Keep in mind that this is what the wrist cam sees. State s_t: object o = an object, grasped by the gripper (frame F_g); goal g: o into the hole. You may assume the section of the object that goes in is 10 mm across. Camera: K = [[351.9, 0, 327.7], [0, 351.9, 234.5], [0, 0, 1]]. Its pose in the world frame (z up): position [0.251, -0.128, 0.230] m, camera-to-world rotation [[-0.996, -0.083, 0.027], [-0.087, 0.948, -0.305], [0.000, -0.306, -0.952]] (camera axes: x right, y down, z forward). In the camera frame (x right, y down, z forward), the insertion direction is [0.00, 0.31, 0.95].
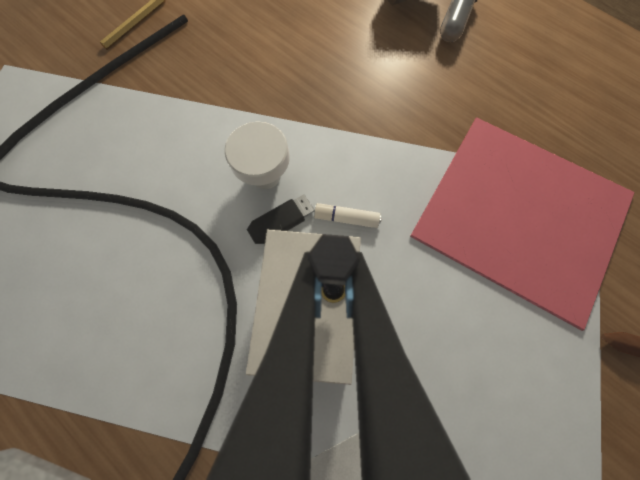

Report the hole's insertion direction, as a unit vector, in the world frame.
[0.00, 0.00, -1.00]

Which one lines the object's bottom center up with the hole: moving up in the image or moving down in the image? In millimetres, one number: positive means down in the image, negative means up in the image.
0.1

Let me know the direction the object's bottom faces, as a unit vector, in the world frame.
[0.00, 0.00, -1.00]

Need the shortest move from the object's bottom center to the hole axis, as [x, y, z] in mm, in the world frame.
[-0.9, 0.0, 0.0]

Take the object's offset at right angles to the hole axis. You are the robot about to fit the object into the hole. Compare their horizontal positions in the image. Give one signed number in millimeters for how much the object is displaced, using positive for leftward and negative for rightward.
+0.9 mm

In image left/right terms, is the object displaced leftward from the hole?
Yes

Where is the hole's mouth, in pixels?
(333, 288)

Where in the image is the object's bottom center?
(332, 285)

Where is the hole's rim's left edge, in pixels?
(322, 288)

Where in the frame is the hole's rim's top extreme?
(333, 278)

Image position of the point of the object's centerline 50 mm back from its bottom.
(333, 260)

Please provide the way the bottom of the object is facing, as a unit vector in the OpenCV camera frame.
[0.00, 0.31, 0.95]

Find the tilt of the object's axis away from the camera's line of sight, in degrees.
10°

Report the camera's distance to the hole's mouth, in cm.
18.2 cm

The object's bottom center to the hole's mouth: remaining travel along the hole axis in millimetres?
Unclear when looking along the axis: roughly 1 to 20 mm. A side view would help.

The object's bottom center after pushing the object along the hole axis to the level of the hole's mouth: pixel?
(331, 288)
